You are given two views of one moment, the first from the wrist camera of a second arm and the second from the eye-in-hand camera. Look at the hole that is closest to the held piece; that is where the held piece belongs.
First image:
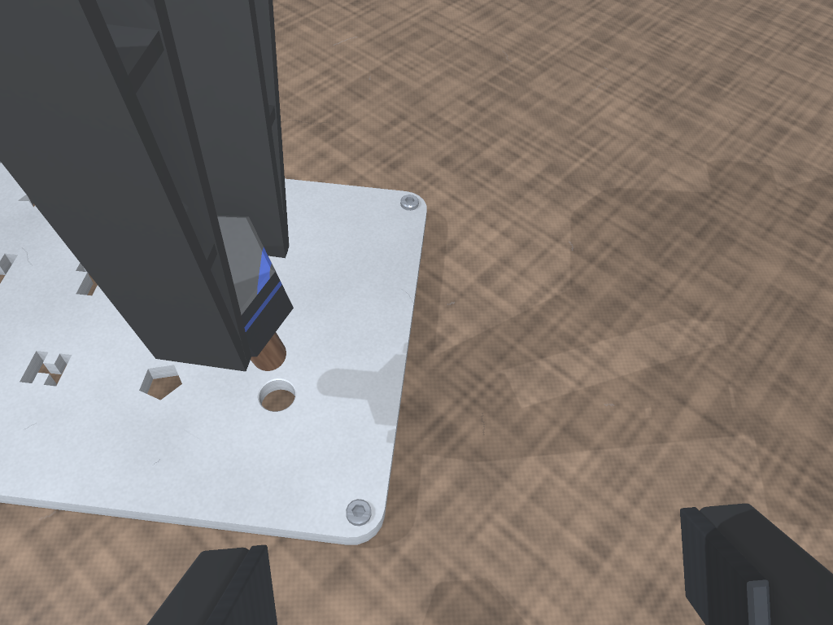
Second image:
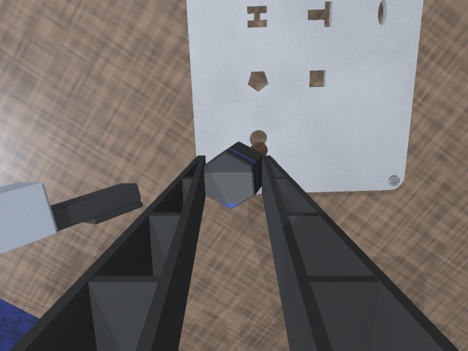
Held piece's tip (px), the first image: (268, 354)
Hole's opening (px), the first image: (277, 394)
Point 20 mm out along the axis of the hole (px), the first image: (266, 348)
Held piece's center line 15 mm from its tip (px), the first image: (253, 332)
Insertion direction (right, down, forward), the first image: [-0.04, 0.60, 0.80]
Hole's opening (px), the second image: (258, 138)
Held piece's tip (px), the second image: (259, 149)
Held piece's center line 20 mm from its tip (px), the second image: (248, 161)
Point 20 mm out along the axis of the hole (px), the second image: (261, 148)
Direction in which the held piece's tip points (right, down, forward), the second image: [0.30, -0.30, 0.91]
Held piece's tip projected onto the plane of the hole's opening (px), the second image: (257, 140)
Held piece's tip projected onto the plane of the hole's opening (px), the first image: (279, 398)
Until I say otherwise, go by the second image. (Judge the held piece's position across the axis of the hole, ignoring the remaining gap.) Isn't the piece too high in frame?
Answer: No
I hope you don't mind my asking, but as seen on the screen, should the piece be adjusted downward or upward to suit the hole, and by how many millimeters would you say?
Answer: Upward, 1 mm
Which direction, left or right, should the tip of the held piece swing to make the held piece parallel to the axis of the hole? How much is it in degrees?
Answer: 17.2° left
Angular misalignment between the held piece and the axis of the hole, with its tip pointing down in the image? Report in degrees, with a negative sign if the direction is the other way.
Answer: 0.1
